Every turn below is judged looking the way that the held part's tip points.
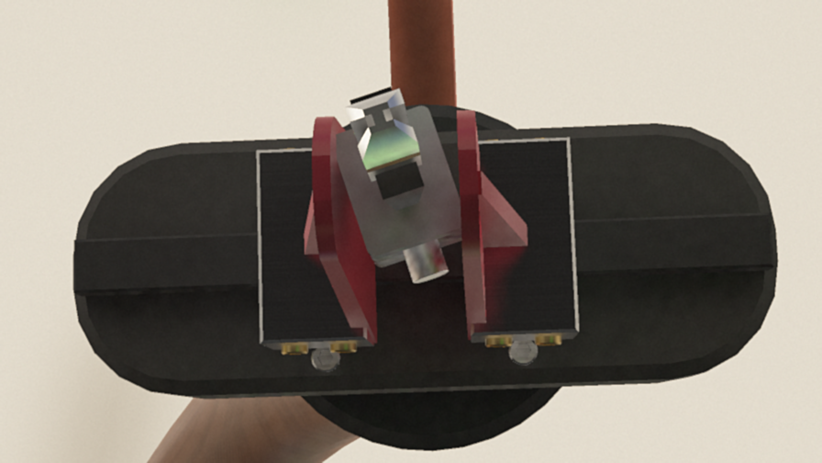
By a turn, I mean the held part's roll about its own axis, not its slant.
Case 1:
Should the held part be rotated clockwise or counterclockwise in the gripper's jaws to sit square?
Counterclockwise
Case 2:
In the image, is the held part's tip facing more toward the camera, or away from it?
Toward
